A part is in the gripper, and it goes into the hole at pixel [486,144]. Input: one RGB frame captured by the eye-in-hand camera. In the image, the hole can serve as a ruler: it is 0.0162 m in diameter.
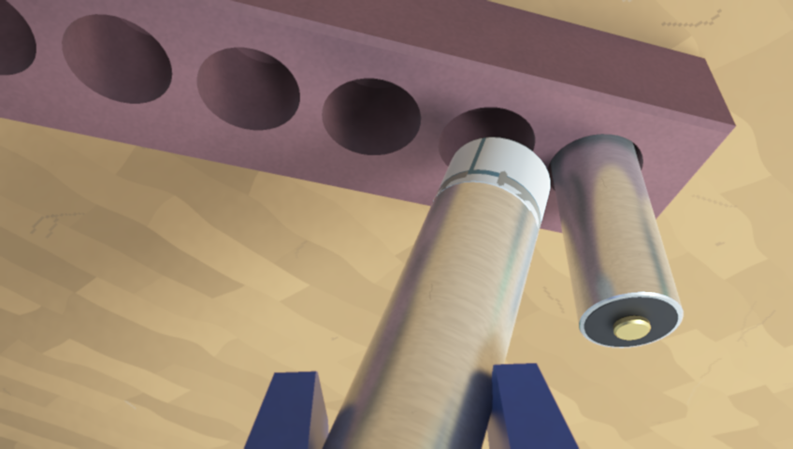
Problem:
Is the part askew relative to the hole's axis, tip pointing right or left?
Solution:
Right

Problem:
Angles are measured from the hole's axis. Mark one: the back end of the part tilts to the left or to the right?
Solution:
left

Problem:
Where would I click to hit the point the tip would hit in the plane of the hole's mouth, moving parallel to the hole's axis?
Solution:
[491, 102]

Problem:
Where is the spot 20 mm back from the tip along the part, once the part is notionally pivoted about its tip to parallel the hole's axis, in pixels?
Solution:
[510, 295]

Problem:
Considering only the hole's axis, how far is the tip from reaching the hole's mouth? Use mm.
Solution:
17.0 mm

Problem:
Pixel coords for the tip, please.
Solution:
[498, 178]

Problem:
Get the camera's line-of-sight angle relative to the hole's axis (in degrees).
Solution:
42.4

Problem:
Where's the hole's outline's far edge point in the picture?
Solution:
[489, 178]

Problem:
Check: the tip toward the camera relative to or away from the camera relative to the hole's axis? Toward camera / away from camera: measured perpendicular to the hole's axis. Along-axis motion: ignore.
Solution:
Toward

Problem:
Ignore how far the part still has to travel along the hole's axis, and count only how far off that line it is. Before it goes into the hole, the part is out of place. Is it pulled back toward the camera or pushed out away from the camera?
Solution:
Pulled back

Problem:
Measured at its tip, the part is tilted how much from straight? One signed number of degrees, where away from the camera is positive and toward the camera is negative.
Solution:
+8.3°

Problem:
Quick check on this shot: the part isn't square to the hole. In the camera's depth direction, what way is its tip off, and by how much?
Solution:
Away from the camera, 8.3°

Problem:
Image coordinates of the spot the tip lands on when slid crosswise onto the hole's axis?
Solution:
[492, 220]

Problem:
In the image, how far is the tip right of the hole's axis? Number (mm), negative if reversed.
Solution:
1.4

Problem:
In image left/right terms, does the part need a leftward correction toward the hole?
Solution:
Yes

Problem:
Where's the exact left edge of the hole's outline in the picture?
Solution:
[438, 150]

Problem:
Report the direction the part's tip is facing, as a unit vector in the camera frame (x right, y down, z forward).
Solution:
[0.32, -0.65, 0.69]

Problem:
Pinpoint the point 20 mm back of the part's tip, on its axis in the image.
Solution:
[463, 279]
